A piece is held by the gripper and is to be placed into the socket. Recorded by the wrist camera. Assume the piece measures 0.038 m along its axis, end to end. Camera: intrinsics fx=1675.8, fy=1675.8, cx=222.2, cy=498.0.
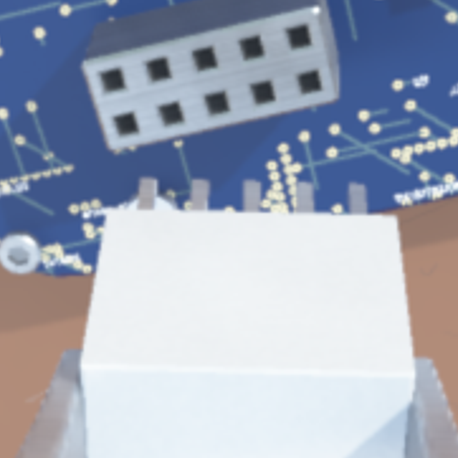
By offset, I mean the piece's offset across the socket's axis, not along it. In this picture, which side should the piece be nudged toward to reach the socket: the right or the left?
It should be nudged toward the left.
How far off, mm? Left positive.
-5 mm
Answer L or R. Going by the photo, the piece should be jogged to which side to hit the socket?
L
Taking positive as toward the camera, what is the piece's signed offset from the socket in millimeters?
-5 mm
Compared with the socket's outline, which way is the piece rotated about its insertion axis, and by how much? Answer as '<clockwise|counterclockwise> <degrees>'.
clockwise 15
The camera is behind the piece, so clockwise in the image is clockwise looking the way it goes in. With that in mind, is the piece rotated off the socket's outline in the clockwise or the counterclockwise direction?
It's rotated off in the clockwise direction.
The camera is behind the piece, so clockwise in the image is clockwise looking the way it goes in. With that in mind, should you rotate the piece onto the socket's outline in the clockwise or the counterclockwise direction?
Rotate it in the counterclockwise direction.
